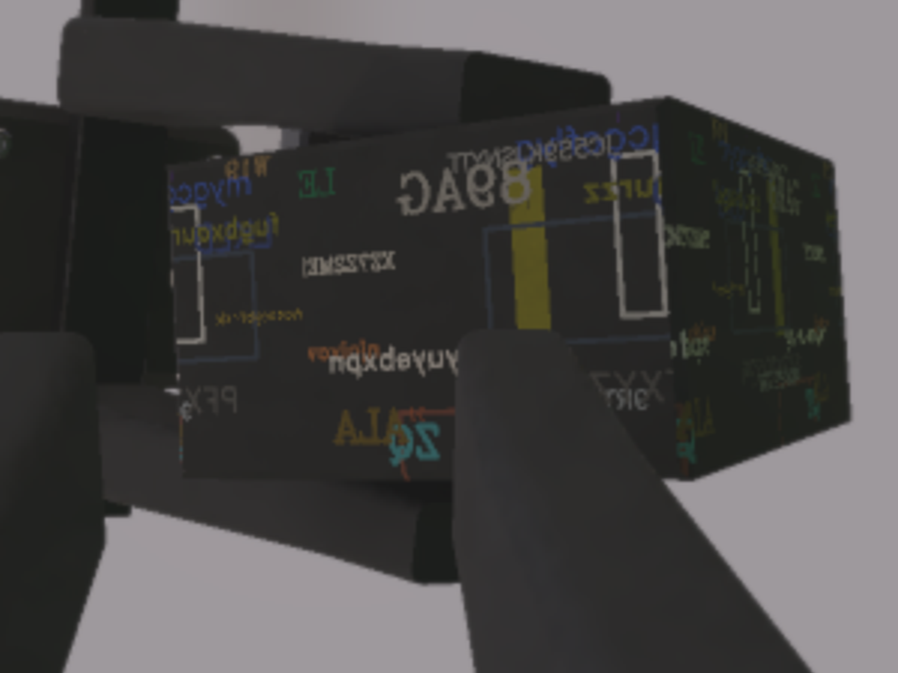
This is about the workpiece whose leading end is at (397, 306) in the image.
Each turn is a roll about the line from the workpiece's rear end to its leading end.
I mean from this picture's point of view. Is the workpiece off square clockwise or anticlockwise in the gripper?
Anticlockwise

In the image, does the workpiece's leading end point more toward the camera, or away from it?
Toward

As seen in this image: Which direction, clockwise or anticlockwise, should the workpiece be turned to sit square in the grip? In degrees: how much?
Clockwise, 10 deg

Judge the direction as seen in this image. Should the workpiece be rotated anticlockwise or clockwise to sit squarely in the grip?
Clockwise
